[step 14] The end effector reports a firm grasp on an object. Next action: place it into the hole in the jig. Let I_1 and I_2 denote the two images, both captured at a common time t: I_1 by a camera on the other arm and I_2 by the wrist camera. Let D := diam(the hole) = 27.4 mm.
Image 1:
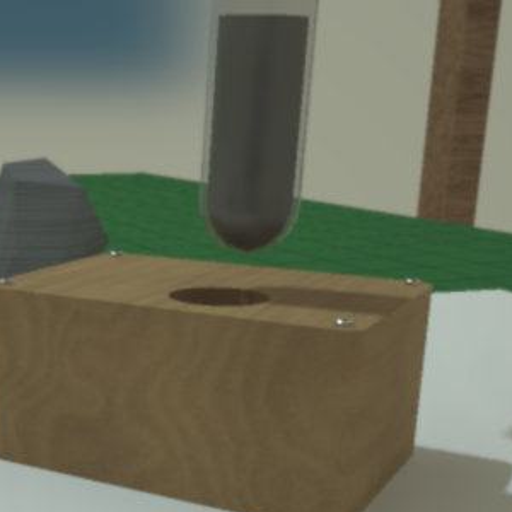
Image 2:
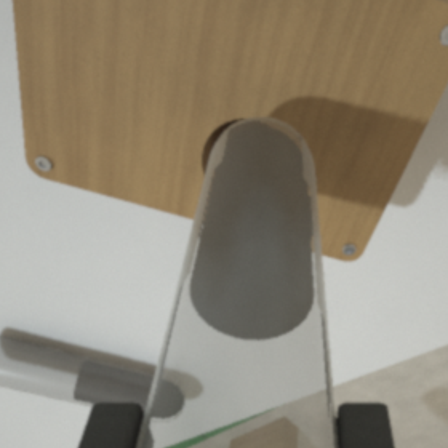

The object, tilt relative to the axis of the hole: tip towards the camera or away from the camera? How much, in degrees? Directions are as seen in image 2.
towards, 1°
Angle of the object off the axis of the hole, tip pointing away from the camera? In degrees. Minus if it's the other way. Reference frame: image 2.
-1
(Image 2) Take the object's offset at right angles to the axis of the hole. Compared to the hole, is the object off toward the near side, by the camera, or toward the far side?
Toward the near side, 9.8 mm.
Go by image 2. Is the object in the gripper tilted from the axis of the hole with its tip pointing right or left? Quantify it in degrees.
left, 1°
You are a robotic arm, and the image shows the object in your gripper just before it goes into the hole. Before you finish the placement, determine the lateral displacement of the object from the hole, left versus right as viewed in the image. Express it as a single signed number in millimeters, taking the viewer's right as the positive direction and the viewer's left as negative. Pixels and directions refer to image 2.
+3.9 mm
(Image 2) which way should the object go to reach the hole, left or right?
left
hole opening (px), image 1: (218, 296)
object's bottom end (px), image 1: (245, 251)
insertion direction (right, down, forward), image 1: [-0.01, 0.95, 0.30]
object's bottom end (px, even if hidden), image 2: (263, 152)
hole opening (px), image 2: (247, 166)
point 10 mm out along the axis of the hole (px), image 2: (244, 181)
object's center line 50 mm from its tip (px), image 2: (254, 263)
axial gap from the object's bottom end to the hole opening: 11.2 mm
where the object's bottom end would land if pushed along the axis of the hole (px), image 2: (265, 136)
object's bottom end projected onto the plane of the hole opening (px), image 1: (243, 291)
